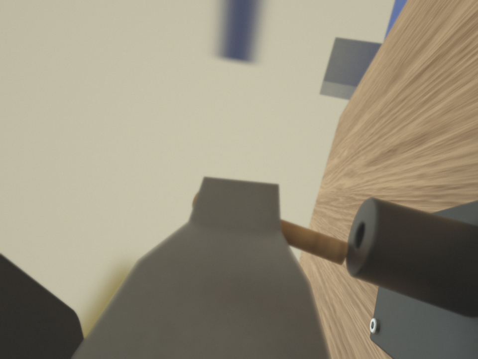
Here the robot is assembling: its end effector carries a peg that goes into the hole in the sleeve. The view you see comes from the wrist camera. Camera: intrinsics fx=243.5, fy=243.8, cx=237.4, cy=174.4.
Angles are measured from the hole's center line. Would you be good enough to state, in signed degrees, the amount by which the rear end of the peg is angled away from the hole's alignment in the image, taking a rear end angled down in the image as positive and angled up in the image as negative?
-2°

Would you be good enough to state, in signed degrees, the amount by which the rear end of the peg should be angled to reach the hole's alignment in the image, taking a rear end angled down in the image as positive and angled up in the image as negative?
+2°

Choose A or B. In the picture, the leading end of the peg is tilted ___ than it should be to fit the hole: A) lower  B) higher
A

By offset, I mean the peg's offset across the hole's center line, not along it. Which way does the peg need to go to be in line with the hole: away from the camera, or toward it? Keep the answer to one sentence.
It needs to go toward the camera.

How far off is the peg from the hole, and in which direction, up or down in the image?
5 mm down

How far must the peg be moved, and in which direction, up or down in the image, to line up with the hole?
5 mm up
